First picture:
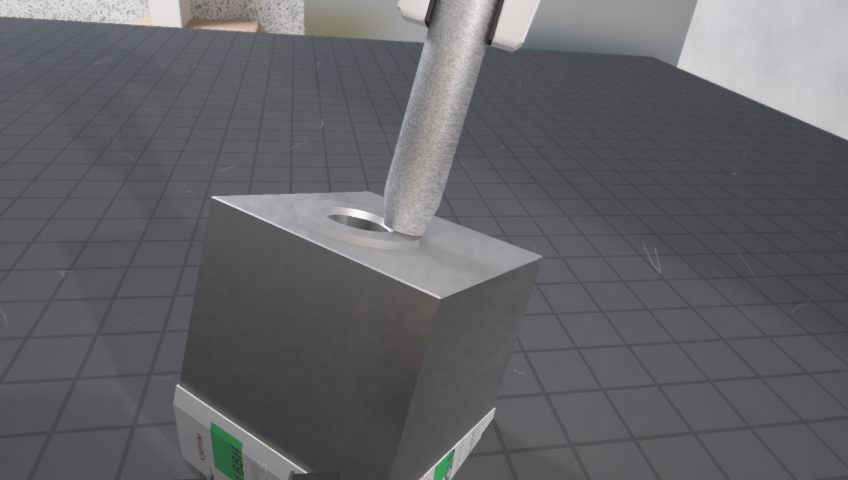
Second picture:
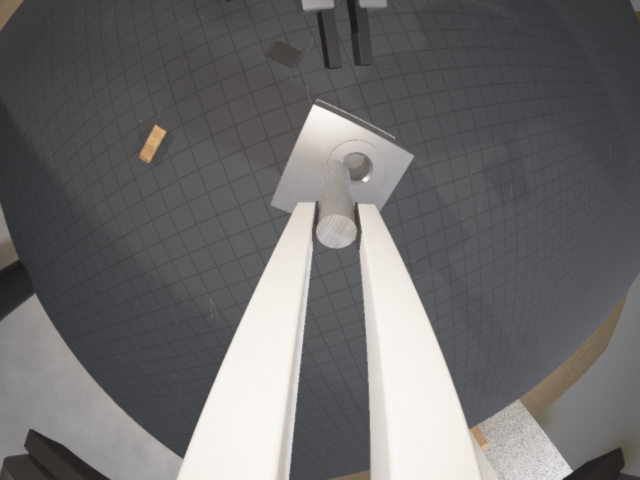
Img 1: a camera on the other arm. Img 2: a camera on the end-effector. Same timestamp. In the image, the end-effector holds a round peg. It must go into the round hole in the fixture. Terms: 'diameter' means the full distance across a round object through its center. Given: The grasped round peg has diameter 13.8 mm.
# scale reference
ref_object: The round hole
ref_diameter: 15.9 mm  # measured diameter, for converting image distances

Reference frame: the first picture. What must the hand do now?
Tilt the round peg's tail end 2° to the near side, pivoting on its leading end. Shift the round peg 11.0 mm left and 1.0 mm to the far side. Then guide it straight in.
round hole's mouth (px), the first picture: [359, 218]
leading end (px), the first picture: [403, 229]
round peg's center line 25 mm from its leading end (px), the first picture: [431, 129]
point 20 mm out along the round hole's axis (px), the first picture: [378, 139]
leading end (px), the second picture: [336, 168]
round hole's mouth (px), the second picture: [356, 168]
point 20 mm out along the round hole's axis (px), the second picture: [360, 181]
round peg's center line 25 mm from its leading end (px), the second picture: [336, 187]
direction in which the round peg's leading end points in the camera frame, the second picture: [0.05, -0.59, 0.80]
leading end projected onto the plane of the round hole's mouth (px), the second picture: [336, 168]
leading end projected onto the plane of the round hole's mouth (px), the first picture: [402, 230]
